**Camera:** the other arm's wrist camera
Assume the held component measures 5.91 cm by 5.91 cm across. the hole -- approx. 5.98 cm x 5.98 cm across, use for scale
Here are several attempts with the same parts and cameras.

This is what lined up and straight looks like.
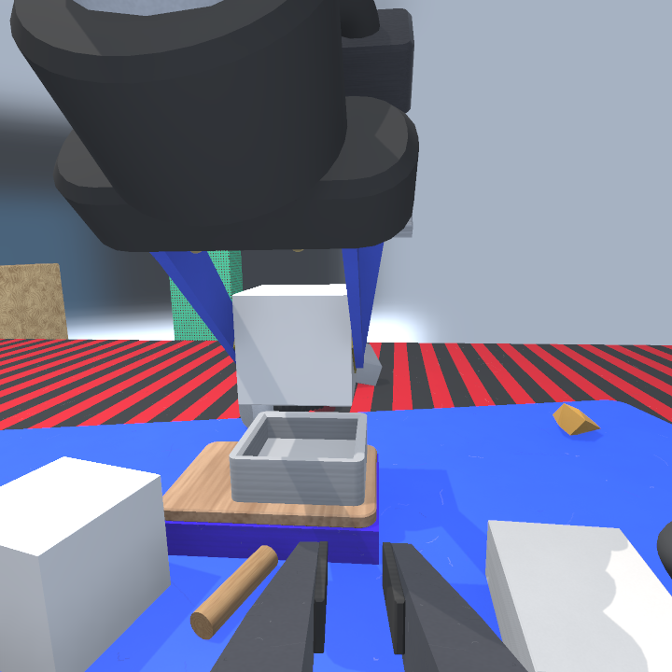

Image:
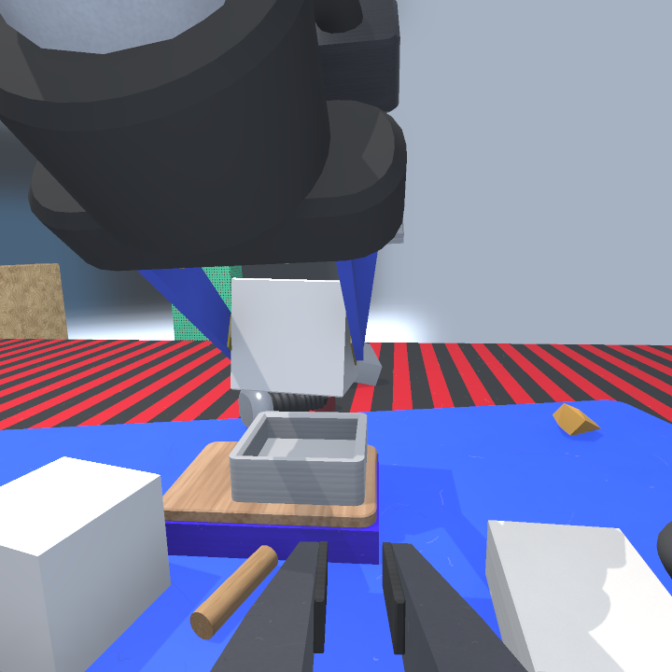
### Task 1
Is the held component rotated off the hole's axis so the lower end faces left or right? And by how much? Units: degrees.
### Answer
left, 3 deg

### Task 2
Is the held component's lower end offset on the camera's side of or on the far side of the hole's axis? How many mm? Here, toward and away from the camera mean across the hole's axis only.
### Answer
camera's side, 2 mm

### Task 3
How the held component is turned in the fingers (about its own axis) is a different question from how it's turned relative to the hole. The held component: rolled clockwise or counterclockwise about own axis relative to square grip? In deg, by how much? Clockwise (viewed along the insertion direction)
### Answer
clockwise, 5 deg

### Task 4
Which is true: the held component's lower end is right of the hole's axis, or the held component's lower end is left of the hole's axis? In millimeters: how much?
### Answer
left, 2 mm

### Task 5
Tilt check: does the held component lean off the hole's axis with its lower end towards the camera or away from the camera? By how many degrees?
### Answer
towards, 5 deg

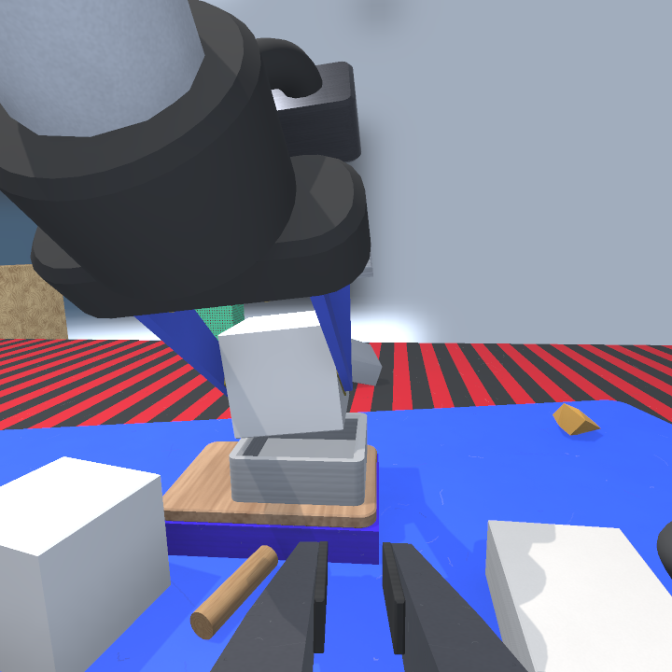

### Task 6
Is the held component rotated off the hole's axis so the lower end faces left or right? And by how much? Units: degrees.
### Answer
right, 6 deg

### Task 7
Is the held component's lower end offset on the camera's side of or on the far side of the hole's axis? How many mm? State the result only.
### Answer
far side, 6 mm

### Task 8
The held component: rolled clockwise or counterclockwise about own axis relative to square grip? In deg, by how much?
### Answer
0 deg

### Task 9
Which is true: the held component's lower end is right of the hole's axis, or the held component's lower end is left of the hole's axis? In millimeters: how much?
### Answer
left, 4 mm

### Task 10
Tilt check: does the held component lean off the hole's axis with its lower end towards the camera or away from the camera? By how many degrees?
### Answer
towards, 1 deg

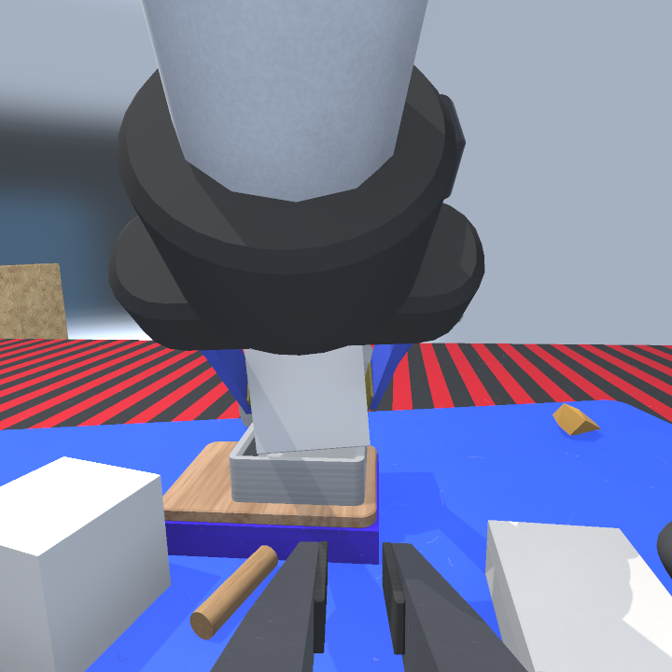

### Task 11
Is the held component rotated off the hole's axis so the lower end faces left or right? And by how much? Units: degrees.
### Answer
right, 4 deg

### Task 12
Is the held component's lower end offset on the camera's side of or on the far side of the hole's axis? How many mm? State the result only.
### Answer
camera's side, 3 mm

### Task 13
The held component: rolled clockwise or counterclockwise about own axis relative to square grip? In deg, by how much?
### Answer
clockwise, 4 deg

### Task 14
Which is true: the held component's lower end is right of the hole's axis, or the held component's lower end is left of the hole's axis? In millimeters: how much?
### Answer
right, 7 mm

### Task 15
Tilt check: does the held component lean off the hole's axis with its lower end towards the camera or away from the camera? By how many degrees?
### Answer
towards, 2 deg

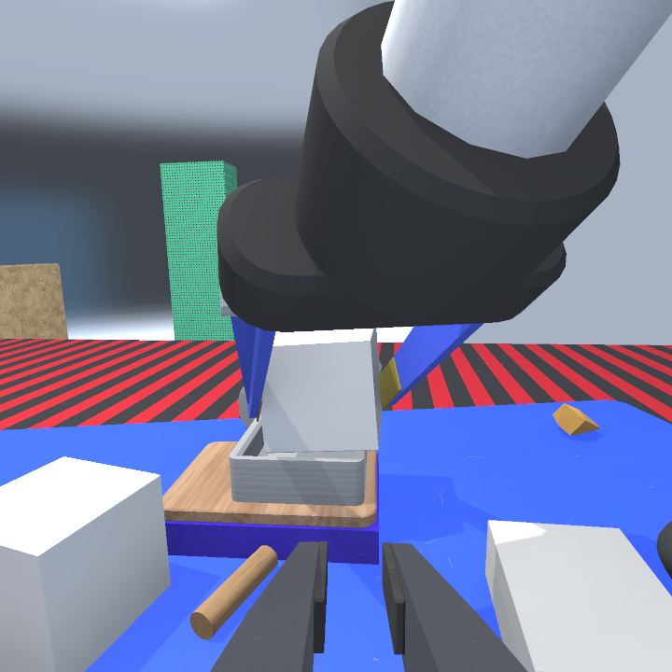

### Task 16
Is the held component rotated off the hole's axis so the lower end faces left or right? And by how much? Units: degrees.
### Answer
right, 4 deg

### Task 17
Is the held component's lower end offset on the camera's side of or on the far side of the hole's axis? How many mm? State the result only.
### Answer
camera's side, 6 mm

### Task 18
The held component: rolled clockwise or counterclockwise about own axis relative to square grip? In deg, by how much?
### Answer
clockwise, 22 deg

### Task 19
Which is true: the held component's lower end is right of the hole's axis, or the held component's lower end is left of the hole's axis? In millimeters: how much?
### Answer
right, 14 mm

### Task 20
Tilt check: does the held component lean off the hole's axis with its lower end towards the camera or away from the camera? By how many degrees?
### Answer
towards, 1 deg

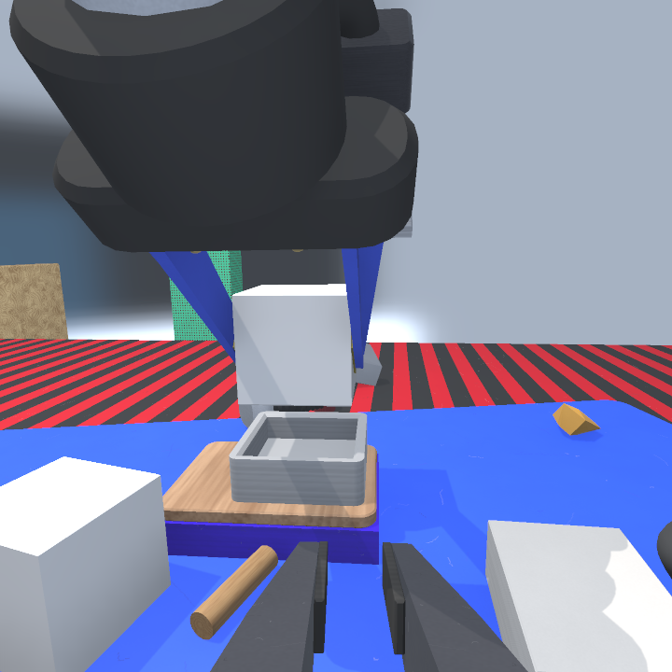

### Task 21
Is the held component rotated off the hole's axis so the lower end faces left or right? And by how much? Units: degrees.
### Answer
0 deg

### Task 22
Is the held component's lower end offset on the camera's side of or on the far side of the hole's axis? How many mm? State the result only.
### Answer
0 mm

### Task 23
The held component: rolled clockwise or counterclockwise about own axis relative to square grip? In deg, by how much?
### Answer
0 deg

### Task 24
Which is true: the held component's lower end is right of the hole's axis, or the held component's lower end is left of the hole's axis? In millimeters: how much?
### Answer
0 mm

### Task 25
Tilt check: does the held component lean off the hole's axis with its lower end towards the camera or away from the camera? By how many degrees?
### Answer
0 deg

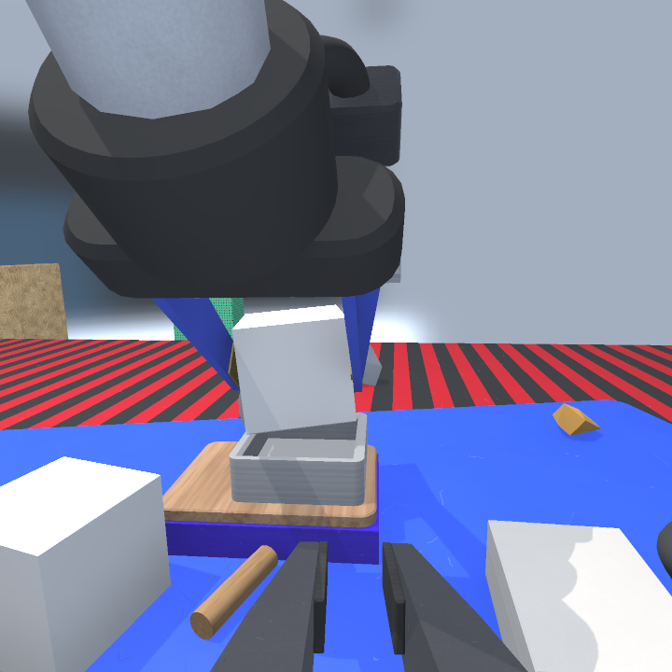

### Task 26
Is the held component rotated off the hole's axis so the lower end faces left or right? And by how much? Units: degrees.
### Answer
right, 4 deg

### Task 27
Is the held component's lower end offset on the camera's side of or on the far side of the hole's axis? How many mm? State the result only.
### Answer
far side, 7 mm

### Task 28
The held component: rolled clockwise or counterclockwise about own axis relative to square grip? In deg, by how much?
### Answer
counterclockwise, 10 deg

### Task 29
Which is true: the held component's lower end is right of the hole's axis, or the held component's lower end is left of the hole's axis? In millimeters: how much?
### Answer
left, 2 mm

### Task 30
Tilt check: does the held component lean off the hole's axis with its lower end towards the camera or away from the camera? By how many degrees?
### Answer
towards, 1 deg

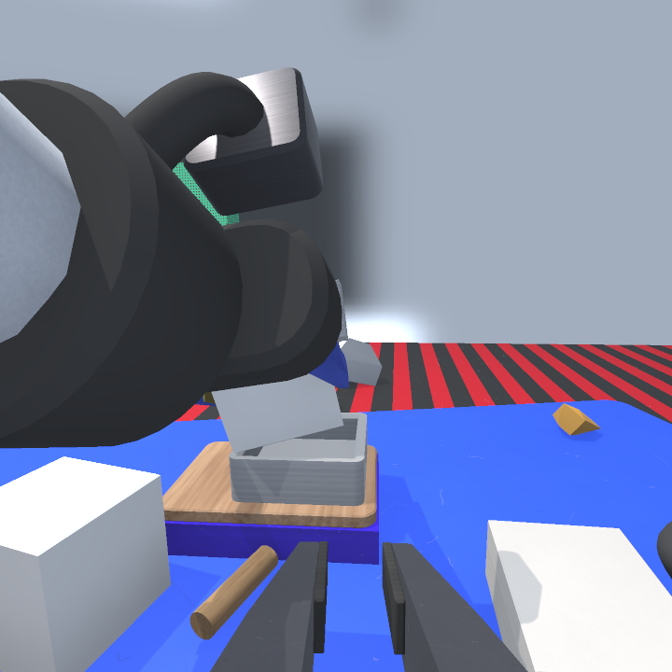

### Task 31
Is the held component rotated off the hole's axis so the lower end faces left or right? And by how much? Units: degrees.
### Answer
right, 12 deg

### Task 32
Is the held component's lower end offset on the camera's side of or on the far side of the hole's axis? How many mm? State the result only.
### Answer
far side, 1 mm

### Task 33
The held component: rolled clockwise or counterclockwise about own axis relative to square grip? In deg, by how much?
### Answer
counterclockwise, 12 deg

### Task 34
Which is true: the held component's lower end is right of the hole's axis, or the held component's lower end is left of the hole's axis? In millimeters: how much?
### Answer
left, 10 mm

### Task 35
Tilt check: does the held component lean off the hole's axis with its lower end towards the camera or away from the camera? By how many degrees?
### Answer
away, 12 deg
